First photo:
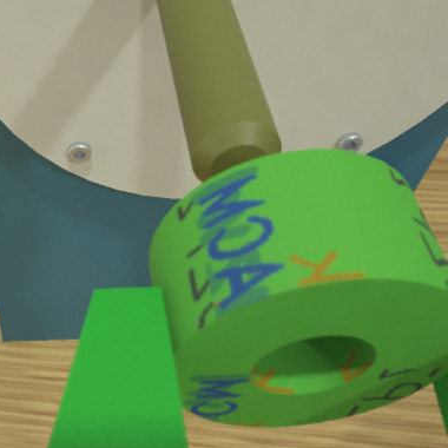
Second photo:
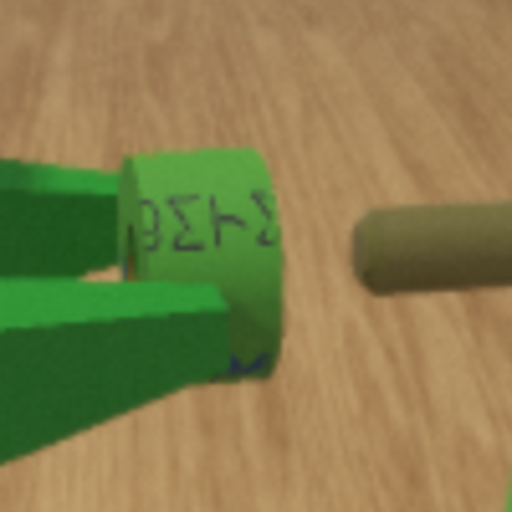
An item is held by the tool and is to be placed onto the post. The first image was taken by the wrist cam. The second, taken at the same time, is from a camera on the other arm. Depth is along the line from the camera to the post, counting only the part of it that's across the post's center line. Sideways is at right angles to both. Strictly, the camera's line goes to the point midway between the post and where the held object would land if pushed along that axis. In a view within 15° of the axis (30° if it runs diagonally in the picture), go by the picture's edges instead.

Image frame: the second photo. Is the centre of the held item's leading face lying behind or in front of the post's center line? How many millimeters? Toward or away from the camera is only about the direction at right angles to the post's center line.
1.6 mm in front
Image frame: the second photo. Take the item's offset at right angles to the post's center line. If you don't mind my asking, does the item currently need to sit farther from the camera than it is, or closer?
farther
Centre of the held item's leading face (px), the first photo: (275, 245)
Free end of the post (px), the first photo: (239, 167)
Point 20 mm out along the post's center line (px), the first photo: (274, 292)
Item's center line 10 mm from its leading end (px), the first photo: (296, 316)
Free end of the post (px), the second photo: (357, 253)
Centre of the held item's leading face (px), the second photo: (259, 263)
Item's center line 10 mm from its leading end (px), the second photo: (181, 268)
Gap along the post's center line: 13.3 mm
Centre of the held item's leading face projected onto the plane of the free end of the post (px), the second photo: (361, 257)
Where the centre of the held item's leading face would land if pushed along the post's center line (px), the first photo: (252, 166)
